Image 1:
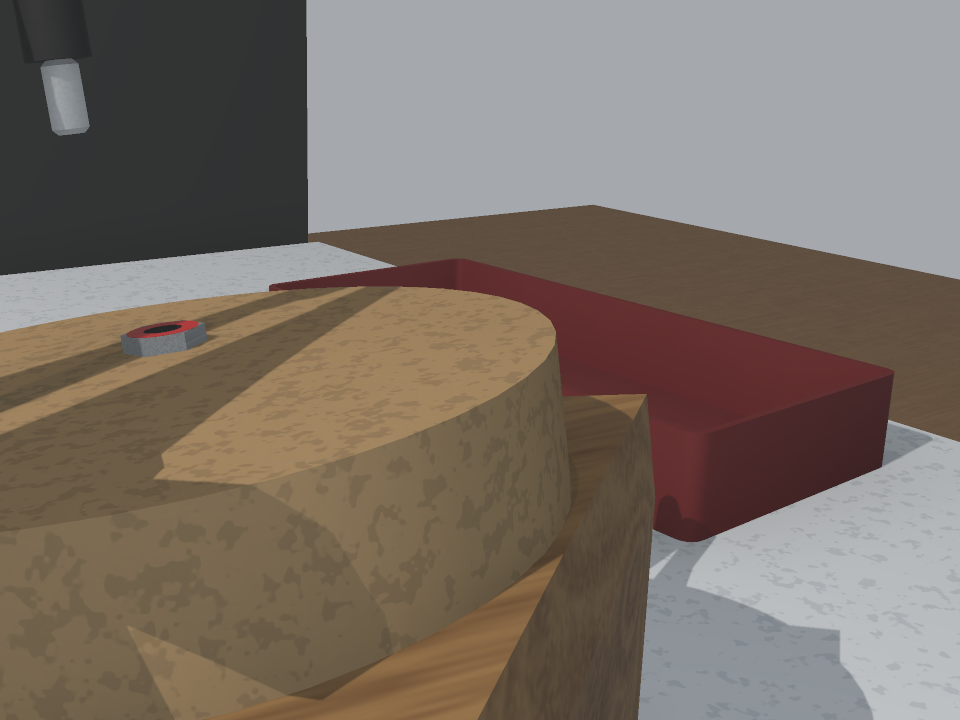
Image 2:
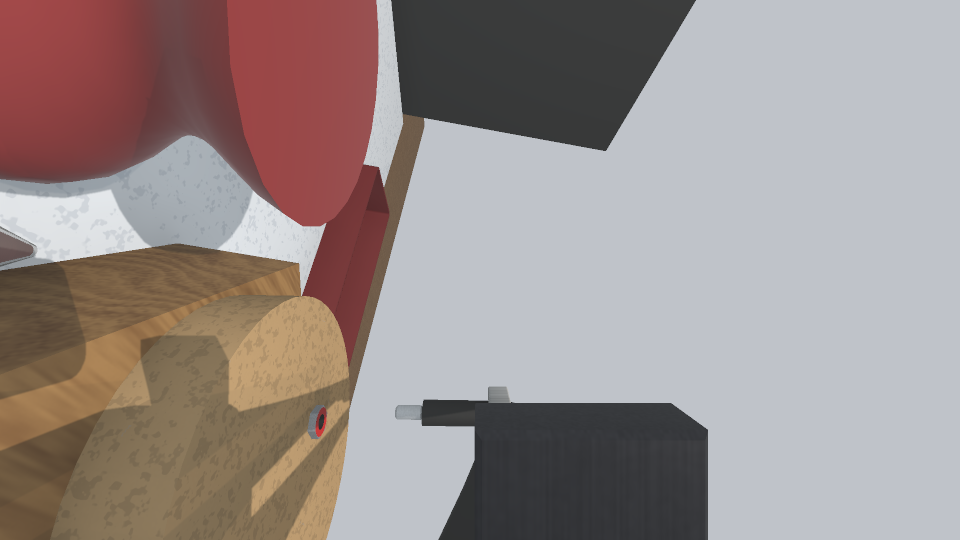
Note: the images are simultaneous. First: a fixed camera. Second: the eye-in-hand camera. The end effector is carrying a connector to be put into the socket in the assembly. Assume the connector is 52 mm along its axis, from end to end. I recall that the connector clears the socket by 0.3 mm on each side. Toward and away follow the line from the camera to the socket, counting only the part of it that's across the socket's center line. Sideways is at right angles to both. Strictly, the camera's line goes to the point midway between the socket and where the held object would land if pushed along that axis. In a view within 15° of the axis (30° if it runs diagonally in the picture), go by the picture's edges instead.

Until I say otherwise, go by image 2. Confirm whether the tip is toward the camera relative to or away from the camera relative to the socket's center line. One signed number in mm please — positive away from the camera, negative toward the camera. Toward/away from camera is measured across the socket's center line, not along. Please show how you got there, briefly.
Image 2: tip at (395, 412), socket at (321, 421)
Image 1: tip at (72, 133), socket at (162, 329)
Let g be the gap along the axis, d the offset away from image 2's camera, and s the offset downward in image 2
s ≈ -4.0 mm
In image 2 it looks 27.5 mm out along the axis: 0.94 g + 0.34 d = 27.5
In image 1 it looks -8.1 mm across the axis (right is positive): 0.9 d + 0.43 s = -8.1
Solving: g = 31.8 mm, d = -7.1 mm
Answer: -7.1
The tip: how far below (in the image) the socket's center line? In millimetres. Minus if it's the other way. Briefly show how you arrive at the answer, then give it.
Tip at (395, 412), socket at (321, 421)
Gap along the axis ≈ 31.8 mm
Pushed straight in, it lands at (316, 411)
Its miss has a component of 10.8 px up in the image
Scale that way ≈ 2.67 px/mm
Offset = 10.8 / 2.67 = 4.0 mm
Answer: -4.0
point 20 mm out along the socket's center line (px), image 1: (140, 204)
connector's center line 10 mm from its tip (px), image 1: (59, 66)
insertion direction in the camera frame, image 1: [0.11, 0.97, 0.24]
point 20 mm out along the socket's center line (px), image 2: (369, 422)
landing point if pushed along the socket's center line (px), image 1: (110, 337)
